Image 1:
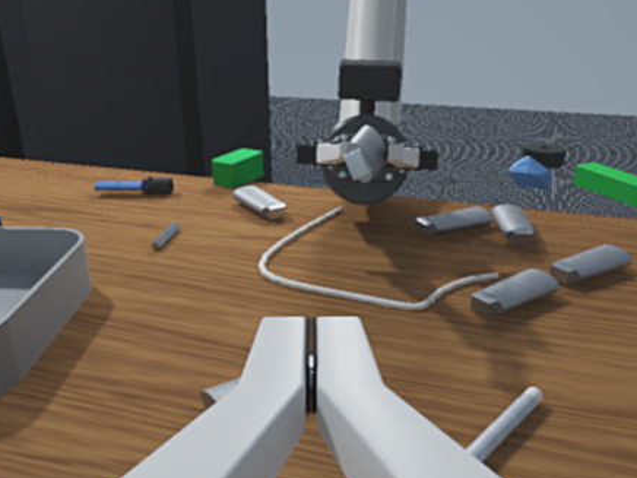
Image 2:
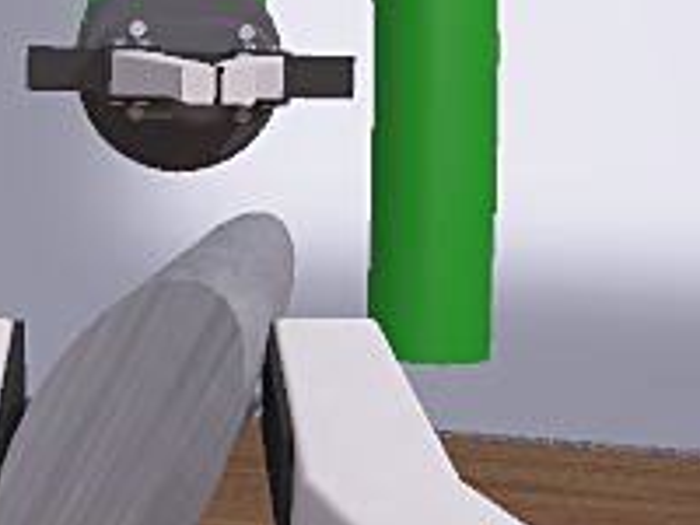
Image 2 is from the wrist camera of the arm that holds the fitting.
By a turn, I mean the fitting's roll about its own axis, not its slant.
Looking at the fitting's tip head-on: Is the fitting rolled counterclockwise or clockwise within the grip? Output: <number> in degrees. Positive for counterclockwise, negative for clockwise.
28
